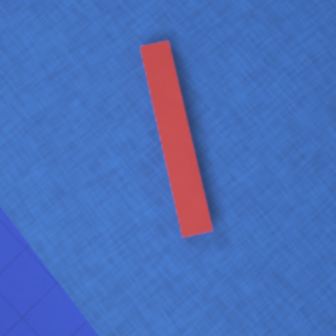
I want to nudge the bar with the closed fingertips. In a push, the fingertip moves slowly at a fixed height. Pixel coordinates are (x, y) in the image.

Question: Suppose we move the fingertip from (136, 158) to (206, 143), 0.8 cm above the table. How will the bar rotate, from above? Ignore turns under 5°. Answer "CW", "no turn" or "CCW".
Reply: CCW
